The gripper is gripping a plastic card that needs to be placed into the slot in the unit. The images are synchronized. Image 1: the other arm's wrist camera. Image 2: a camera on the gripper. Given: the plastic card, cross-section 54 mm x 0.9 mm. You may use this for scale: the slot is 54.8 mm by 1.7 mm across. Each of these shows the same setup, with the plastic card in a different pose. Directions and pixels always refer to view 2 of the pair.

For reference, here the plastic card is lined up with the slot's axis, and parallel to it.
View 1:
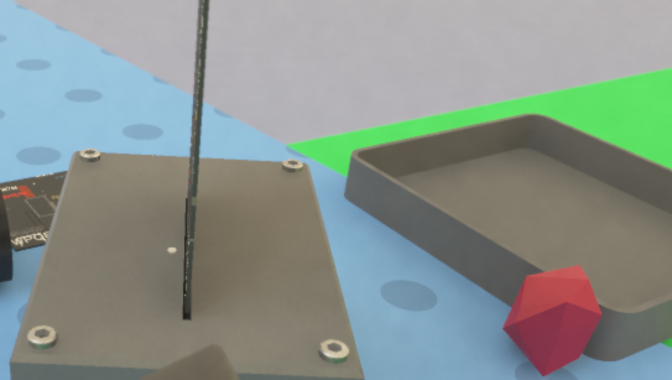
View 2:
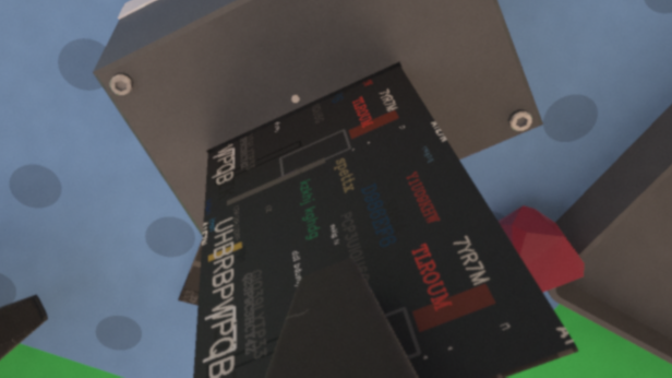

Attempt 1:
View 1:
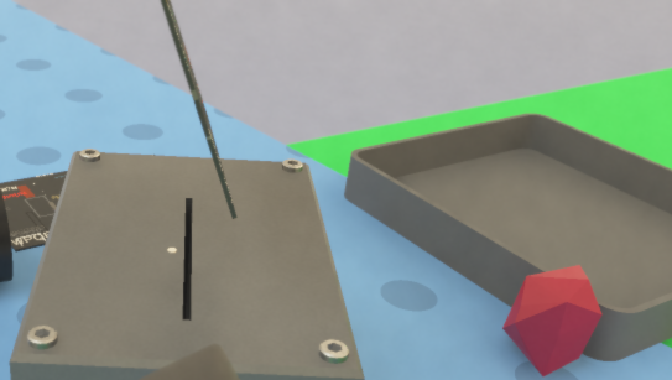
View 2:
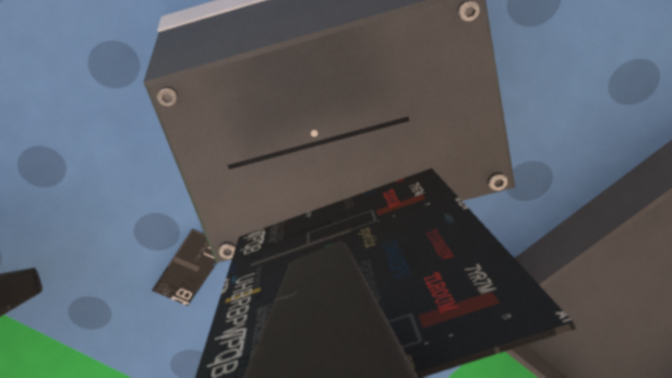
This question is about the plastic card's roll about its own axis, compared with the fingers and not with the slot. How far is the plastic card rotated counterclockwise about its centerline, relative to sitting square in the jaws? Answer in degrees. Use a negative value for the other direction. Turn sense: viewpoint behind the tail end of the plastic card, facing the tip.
-6

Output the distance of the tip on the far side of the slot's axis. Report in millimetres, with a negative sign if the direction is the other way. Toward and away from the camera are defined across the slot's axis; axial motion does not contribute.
5.5

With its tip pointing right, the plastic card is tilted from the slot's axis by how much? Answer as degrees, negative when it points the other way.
1
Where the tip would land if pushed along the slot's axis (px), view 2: (322, 158)
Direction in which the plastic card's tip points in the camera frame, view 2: [0.10, -0.06, 0.99]

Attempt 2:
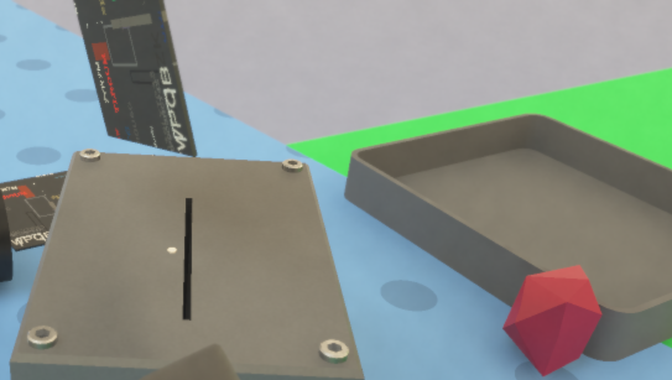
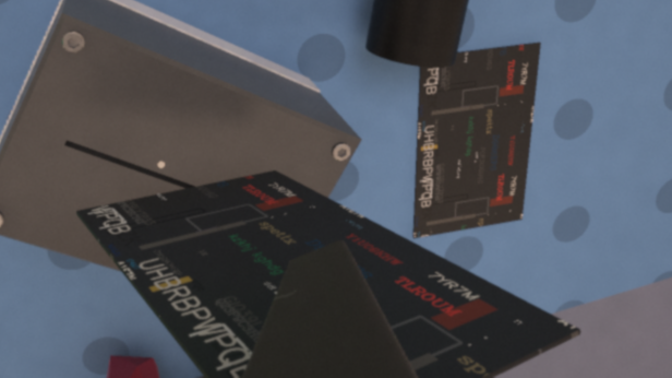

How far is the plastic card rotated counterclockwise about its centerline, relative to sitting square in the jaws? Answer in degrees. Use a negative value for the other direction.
-30

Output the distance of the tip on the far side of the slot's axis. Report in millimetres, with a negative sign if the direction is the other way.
-7.9

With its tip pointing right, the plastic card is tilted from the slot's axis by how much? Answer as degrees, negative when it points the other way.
-19
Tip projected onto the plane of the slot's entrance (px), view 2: (173, 146)
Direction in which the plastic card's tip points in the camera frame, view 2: [-0.49, -0.14, 0.86]

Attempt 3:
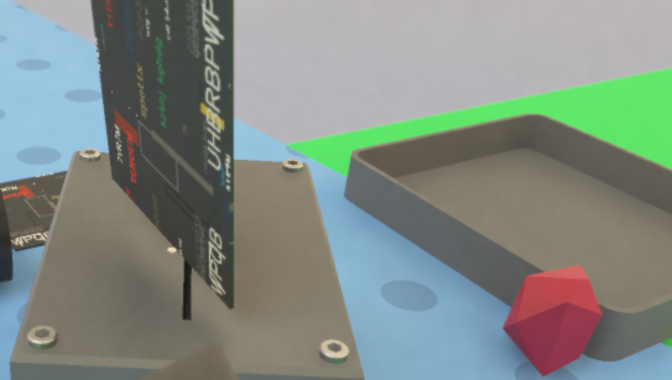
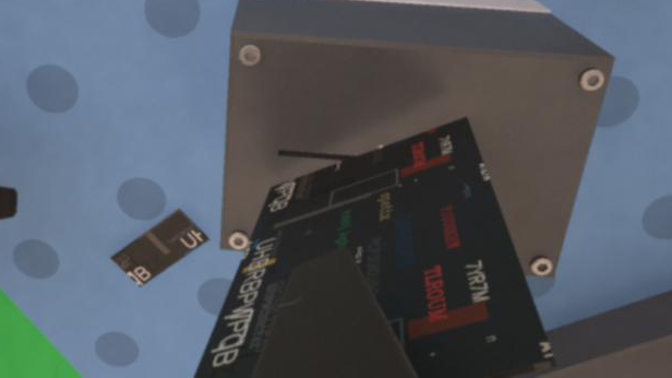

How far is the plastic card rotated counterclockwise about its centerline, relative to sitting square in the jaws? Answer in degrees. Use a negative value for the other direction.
1

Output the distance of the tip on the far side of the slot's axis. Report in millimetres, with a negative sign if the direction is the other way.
-6.5

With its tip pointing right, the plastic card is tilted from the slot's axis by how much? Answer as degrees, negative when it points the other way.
7
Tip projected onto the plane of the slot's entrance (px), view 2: (361, 142)
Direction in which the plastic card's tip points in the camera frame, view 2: [0.22, -0.25, 0.94]

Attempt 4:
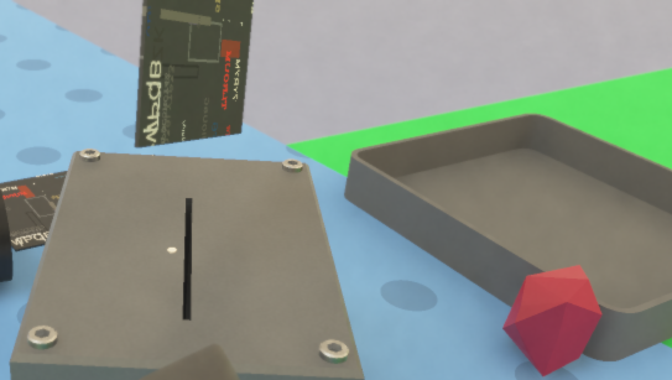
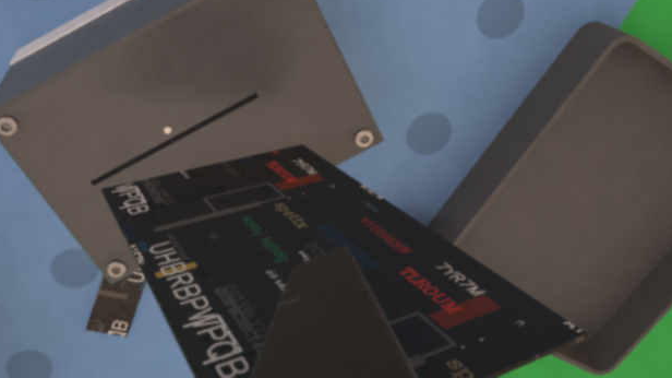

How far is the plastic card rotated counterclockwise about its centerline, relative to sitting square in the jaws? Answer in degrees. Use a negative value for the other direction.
-26

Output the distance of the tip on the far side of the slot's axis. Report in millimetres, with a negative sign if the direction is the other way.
-3.4

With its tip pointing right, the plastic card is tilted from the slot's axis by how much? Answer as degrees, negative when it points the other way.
-16
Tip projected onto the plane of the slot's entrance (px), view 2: (201, 125)
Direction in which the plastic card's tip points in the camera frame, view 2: [-0.39, -0.21, 0.90]

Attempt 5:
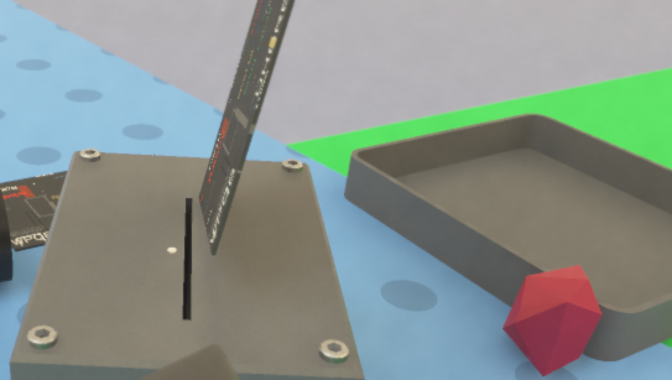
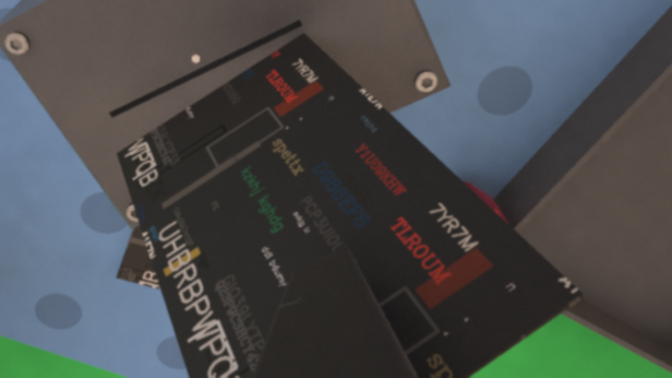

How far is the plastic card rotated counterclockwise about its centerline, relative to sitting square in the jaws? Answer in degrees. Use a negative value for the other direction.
2

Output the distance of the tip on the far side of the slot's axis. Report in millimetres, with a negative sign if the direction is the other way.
2.6

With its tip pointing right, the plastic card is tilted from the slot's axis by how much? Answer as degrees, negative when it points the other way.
-20
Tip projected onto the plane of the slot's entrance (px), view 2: (212, 80)
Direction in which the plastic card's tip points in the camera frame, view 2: [-0.34, -0.44, 0.83]
